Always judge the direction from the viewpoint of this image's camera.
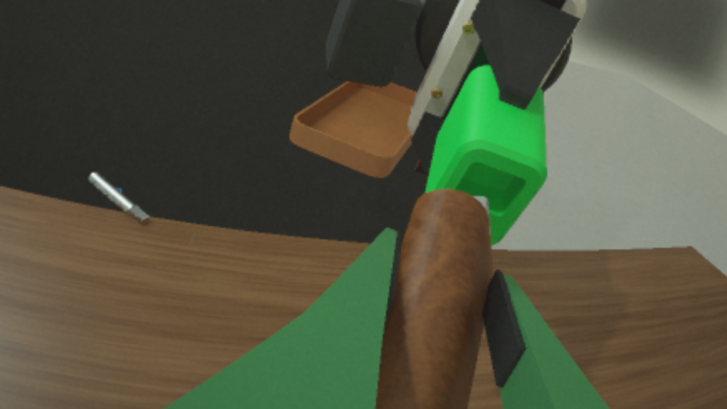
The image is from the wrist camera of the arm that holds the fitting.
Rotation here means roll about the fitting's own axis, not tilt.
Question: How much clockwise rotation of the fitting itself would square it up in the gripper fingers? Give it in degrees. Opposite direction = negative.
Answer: 28

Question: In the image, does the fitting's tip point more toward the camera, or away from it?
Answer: away
